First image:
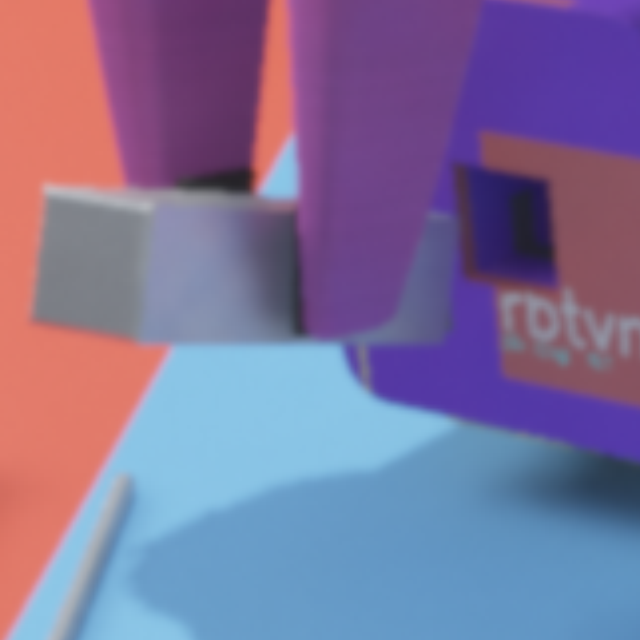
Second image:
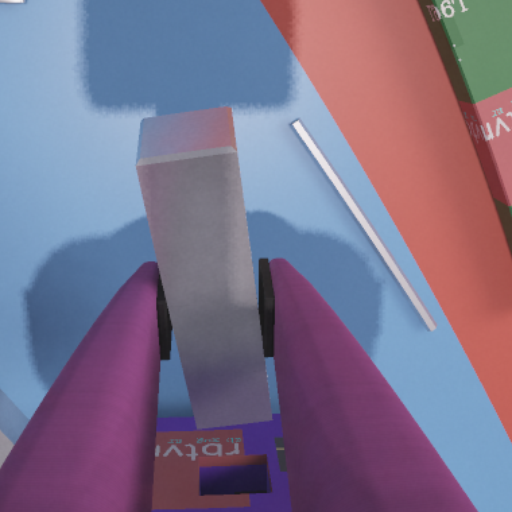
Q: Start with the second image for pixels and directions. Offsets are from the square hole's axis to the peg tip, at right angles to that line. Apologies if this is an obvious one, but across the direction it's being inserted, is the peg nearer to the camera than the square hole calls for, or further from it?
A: nearer

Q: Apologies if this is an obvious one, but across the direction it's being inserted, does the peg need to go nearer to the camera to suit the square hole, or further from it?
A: further

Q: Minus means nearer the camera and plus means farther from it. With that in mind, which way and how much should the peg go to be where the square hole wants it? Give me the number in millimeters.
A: +1.2 mm

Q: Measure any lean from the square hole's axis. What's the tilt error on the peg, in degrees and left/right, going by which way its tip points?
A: 6° right

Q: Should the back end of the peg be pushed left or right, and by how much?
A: Right, 6°

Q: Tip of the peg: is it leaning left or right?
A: Right.

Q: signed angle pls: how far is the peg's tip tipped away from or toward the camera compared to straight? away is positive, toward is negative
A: +21°

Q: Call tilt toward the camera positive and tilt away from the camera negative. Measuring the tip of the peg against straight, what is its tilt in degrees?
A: -21°
